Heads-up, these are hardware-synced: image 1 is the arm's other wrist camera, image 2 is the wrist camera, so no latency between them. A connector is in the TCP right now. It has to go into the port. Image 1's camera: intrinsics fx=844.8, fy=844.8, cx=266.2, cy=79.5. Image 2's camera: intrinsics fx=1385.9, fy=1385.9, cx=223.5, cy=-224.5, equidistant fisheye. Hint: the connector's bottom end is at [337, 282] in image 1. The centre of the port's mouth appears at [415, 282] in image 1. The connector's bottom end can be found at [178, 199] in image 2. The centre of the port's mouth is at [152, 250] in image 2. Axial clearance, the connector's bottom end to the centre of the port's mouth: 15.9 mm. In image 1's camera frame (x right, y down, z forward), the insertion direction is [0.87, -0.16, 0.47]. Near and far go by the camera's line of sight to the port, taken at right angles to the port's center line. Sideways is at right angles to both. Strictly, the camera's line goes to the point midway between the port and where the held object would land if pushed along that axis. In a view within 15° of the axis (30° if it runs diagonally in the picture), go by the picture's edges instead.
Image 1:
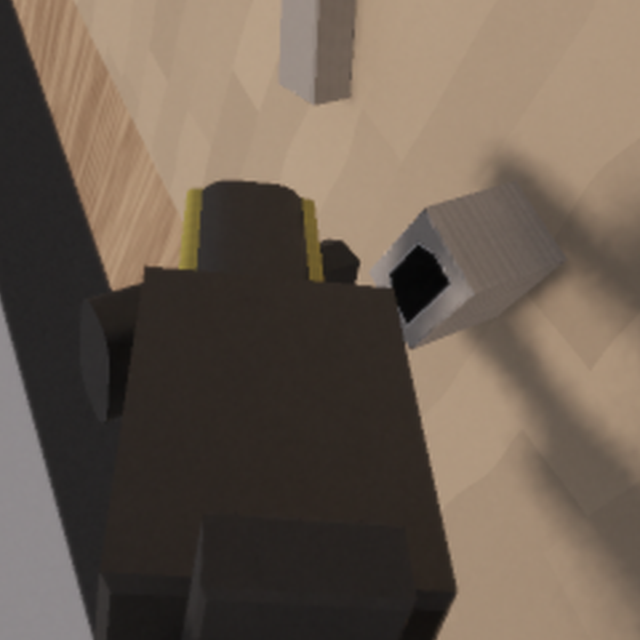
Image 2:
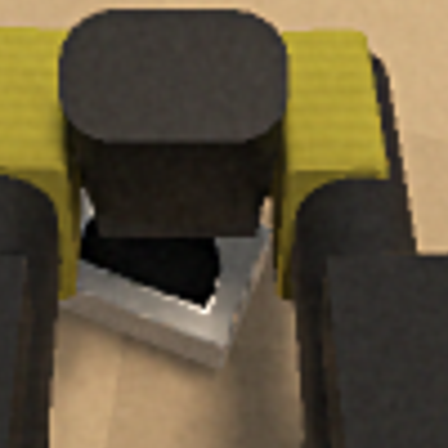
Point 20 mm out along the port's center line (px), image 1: [322, 314]
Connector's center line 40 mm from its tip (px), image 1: [113, 355]
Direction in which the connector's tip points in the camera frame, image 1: [0.86, -0.15, 0.48]
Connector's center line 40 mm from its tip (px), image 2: [174, 86]
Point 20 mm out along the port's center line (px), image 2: [145, 211]
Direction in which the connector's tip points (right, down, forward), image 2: [-0.02, 0.52, 0.85]
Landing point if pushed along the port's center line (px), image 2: [181, 230]
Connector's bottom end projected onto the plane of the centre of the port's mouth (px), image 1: [411, 258]

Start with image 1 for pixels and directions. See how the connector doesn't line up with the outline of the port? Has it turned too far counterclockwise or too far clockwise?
counterclockwise

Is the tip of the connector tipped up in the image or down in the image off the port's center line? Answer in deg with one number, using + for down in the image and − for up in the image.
0
